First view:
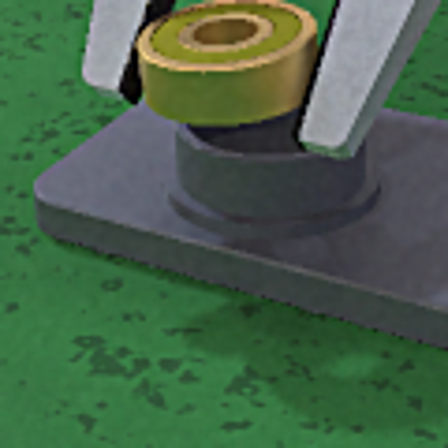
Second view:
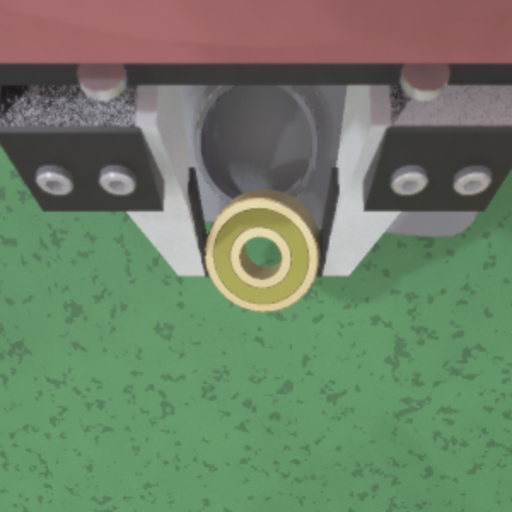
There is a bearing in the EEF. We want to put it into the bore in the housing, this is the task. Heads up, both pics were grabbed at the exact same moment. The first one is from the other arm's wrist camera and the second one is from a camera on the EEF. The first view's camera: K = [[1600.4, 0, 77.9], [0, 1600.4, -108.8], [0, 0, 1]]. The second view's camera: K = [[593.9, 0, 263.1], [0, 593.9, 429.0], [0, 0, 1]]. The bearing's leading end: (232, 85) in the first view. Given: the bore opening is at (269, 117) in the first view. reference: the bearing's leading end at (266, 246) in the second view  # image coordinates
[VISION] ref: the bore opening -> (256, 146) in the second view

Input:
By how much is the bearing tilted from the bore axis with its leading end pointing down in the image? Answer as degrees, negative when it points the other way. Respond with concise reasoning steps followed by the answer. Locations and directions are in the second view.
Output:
Leading end at (266, 246)
10 mm back along its center line: (258, 263)
If it were straight, that would be at (262, 261)
The difference has a component of 2.1 px down in the image
At about 5.3 px/mm, that's 2.1 / 5.3 = 0.4 mm
Its tail end leans asin(0.4 / 10) = 2° that way, so its leading end points up in the image
So: -2

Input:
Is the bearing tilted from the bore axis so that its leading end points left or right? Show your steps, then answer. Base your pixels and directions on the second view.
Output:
Leading end at (266, 246)
10 mm back along its center line: (258, 263)
If it were straight, that would be at (262, 261)
The difference has a component of 4.2 px left
At about 5.31 px/mm, that's 4.2 / 5.31 = 0.8 mm
Its tail end leans asin(0.8 / 10) = 5° that way, so its leading end points right
So: right

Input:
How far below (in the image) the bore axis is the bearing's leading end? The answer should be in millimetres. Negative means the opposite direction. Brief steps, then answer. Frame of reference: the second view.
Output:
Leading end at (266, 246), bore at (256, 146)
Gap along the axis ≈ 12.3 mm
Pushed straight in, it lands at (269, 231)
Its miss has a component of 84.9 px down in the image
Scale that way ≈ 5.0 px/mm
Offset = 84.9 / 5.0 = 17.0 mm
So: 17.0

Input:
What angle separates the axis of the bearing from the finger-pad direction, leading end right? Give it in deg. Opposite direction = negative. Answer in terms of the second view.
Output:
8
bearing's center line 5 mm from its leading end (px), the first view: (227, 48)
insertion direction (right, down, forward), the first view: [0.06, 0.95, 0.30]
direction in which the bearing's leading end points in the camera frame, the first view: [0.14, 0.95, 0.29]
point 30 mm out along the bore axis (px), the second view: (241, 170)
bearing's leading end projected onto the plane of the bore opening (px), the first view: (235, 174)
